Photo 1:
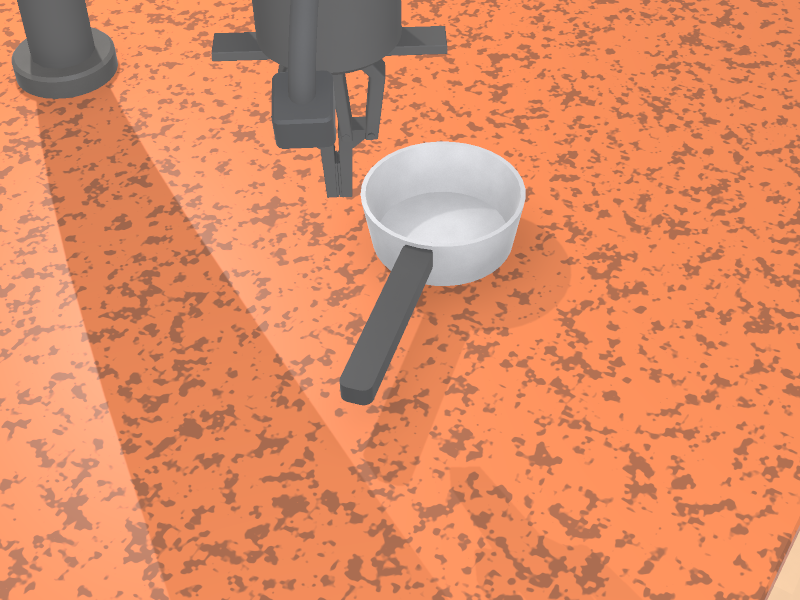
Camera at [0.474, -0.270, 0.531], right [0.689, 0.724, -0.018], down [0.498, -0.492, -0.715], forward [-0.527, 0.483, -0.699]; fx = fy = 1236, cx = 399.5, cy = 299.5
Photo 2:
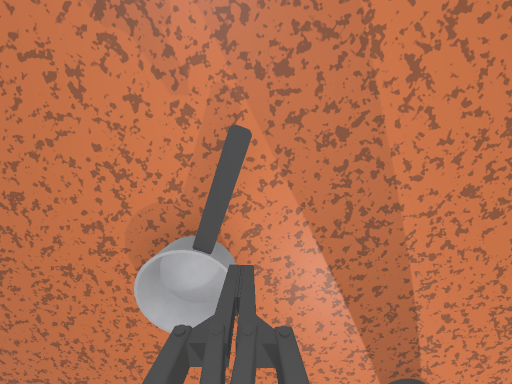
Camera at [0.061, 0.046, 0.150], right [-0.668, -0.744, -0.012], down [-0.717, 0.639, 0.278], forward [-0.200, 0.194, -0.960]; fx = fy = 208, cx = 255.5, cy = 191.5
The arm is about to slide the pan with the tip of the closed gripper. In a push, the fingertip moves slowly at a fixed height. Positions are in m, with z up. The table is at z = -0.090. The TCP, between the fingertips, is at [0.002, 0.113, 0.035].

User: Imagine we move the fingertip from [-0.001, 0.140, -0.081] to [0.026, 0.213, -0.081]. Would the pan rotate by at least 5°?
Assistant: Yes
